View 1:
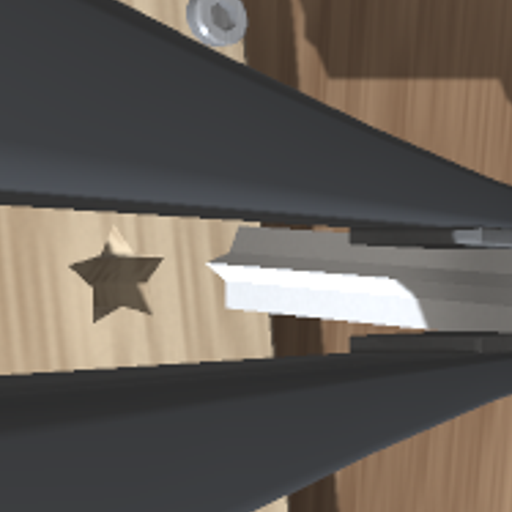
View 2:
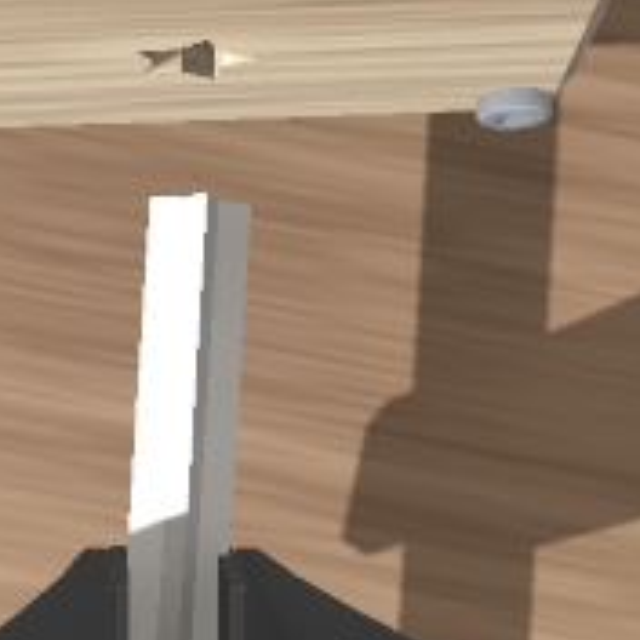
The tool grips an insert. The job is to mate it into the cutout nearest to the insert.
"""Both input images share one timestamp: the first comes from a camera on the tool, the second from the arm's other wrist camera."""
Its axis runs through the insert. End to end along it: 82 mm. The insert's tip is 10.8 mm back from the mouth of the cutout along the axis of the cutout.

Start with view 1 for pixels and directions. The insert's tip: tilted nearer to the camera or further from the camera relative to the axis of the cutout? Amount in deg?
0°

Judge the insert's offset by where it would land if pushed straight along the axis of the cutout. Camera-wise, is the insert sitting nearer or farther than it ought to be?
farther

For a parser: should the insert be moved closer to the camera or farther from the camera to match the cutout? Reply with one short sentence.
It should be moved closer to the camera.

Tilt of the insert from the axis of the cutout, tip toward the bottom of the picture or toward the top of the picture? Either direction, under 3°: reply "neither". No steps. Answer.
Up

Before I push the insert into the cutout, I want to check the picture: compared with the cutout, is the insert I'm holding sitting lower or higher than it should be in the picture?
higher

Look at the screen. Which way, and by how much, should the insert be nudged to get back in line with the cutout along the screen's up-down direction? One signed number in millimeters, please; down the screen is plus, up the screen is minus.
+1 mm
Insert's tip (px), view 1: [244, 268]
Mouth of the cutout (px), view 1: [119, 277]
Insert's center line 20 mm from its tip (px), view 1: [372, 279]
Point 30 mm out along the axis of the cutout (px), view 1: [305, 274]
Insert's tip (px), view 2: [198, 204]
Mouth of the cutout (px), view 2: [190, 60]
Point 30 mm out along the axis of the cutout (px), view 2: [193, 403]
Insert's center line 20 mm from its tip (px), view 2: [184, 423]
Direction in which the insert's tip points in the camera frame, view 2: [0.06, -1.00, 0.04]
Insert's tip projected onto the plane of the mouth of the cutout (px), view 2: [197, 86]
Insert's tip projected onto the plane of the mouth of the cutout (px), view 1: [181, 269]

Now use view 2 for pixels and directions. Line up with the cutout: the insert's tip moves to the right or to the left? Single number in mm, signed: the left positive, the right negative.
1
